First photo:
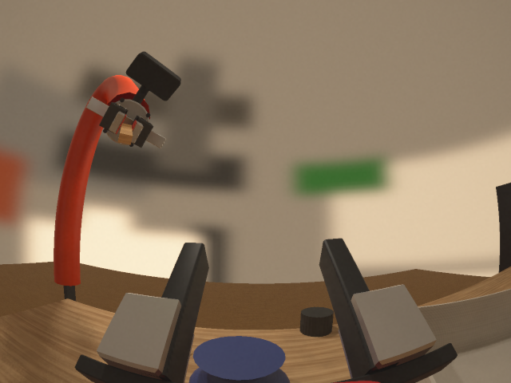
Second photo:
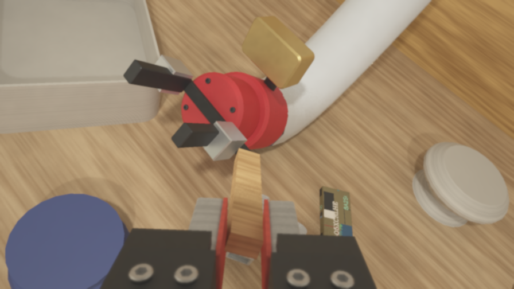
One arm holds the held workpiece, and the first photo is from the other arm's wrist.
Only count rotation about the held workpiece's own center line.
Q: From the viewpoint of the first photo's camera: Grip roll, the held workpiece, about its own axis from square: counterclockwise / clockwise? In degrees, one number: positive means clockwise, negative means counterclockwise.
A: -15.6
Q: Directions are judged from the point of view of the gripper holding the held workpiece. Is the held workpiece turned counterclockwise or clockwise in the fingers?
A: clockwise
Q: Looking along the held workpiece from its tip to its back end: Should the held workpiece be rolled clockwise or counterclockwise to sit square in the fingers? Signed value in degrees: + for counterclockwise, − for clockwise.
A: -15.6
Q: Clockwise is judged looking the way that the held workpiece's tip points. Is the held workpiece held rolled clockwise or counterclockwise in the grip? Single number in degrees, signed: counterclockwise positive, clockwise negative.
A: -15.6
